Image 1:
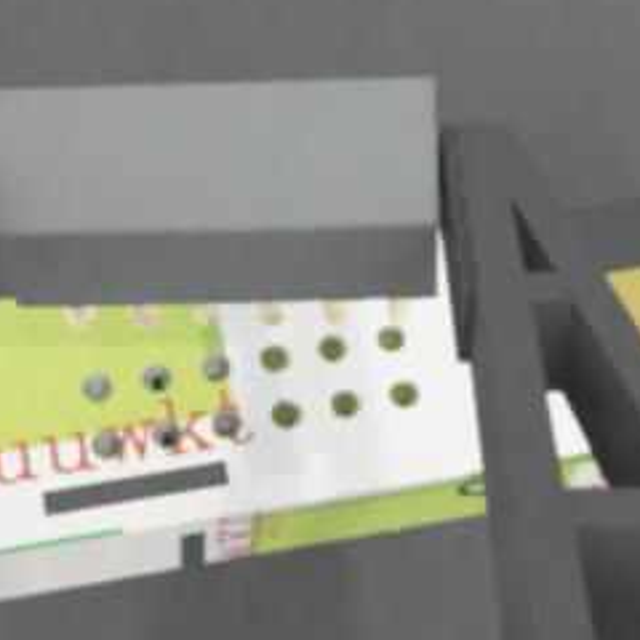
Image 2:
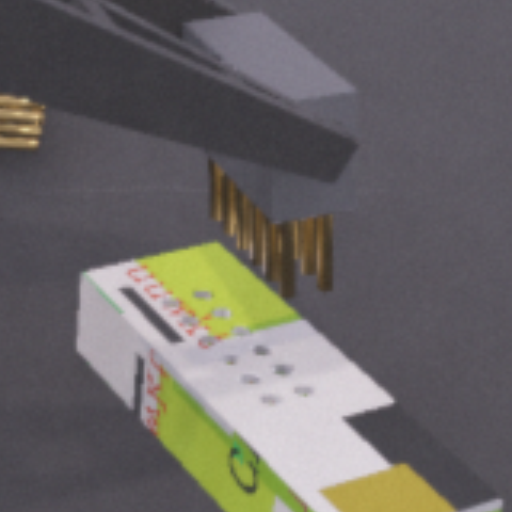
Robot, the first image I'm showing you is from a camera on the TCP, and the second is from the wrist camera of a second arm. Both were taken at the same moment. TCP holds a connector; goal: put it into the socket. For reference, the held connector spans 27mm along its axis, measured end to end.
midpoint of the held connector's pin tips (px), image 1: (240, 284)
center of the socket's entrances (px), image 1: (250, 389)
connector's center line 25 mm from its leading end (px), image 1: (212, 167)
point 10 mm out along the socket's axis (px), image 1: (254, 345)
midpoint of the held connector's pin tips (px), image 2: (269, 251)
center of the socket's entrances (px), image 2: (235, 343)
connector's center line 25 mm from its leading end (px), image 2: (266, 72)
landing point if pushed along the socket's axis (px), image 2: (260, 335)
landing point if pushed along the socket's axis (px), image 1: (236, 344)

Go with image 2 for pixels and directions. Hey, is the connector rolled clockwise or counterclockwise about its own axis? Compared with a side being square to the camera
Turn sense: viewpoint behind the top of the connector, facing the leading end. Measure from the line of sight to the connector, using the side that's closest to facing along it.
counterclockwise

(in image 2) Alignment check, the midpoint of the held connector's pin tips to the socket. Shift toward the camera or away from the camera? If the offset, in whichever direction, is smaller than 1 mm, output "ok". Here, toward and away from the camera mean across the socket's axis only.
toward

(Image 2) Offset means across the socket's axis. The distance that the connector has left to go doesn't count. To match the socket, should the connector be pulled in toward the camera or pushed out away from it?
Pulled in

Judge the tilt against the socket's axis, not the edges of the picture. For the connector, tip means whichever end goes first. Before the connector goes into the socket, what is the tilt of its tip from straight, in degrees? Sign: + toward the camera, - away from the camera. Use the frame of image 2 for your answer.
+4°

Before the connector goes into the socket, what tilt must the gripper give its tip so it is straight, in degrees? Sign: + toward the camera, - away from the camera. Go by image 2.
-4°

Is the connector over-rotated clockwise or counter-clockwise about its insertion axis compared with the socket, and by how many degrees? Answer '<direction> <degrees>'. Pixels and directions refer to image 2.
clockwise 11

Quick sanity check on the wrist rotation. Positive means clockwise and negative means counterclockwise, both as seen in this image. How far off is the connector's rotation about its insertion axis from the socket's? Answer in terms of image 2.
11°

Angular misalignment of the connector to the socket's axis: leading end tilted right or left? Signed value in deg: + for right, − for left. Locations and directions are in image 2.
6

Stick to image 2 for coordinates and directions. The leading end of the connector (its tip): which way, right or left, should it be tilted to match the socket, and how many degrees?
Left, 6°
